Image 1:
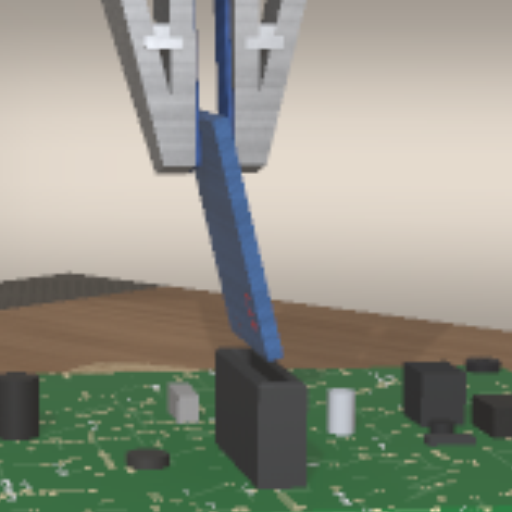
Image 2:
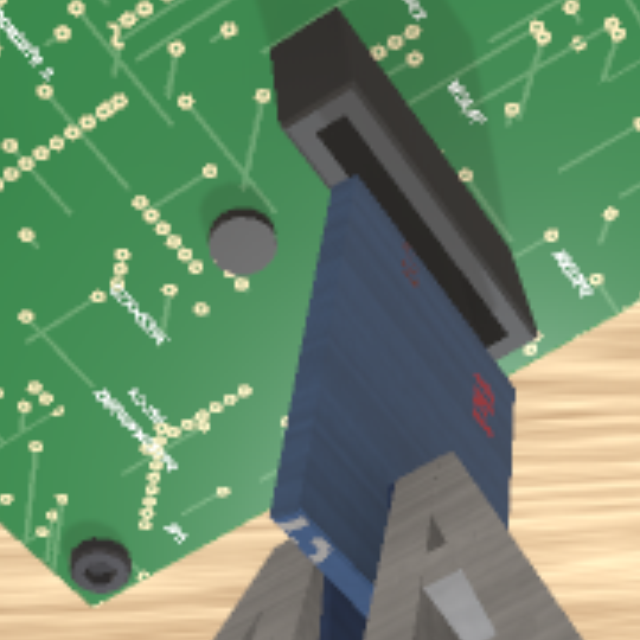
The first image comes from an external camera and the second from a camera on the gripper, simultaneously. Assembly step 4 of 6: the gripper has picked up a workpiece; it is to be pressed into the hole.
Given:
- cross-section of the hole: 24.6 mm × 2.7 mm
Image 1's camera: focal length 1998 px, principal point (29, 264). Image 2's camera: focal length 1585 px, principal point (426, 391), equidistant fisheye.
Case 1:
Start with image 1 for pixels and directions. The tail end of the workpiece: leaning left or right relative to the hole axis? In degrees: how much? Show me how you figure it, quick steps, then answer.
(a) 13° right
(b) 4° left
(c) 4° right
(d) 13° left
Leading end at (256, 344)
30 mm back along its center line: (206, 128)
If it were straight, that would be at (260, 121)
The difference has a component of 53.1 px left
At about 7.59 px/mm, that's 53.1 / 7.59 = 7.0 mm
Its tail end leans asin(7.0 / 30) = 13° that way, so its leading end points right
Answer: d
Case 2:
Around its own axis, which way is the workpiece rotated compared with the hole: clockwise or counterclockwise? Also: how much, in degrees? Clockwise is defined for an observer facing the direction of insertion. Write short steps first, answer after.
Across its leading end, its midline runs from (249, 346) to (264, 342)
Matched to the hole, that would run from (249, 346) to (264, 342)
So it's rolled about 0°
Answer: 0°
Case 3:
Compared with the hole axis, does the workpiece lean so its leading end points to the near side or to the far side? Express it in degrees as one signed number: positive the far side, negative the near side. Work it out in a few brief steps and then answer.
If it were straight, the workpiece would be seen about 80° from end-on
It's seen about 78° from end-on
Its tail end leans 80 - 78 = 2° to the near side, so its leading end points to the far side
Answer: 2
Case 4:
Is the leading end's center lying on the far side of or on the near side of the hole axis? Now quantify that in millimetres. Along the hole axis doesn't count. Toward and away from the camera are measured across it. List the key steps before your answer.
Image 1: leading end at (256, 344), hole at (259, 364)
Image 2: leading end at (428, 290), hole at (417, 239)
Let g be the gap along the axis, d the offset away from image 1's camera, and s the offset to the right in image 1
s ≈ -0.4 mm
In image 1 it looks 2.7 mm out along the axis: 0.98 g + 0.18 d = 2.7
In image 2 it looks 4.0 mm out along the axis: 0.54 g - 0.83 d - 0.1 s = 4.0
Solving: g = 3.2 mm, d = -2.7 mm
Answer: 2.7 mm to the near side
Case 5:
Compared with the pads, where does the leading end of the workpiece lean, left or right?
right
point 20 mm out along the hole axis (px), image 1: (261, 218)
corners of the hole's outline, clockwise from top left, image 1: (231, 349), (249, 349), (290, 381), (269, 381)
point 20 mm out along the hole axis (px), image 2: (455, 397)
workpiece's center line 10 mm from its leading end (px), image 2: (418, 381)
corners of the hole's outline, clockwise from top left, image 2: (314, 133), (345, 114), (509, 335), (481, 351)
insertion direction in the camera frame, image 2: [-0.13, -0.60, 0.79]
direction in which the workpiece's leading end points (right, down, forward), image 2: [0.07, -0.70, 0.71]
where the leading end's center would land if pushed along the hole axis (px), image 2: (423, 267)
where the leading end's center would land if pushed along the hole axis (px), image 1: (256, 368)
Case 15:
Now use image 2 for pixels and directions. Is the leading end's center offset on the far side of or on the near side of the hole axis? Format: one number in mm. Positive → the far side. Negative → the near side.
2.7
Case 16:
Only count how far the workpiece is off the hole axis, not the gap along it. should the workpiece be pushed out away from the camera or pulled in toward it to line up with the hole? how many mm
pulled in toward the camera, 2.7 mm
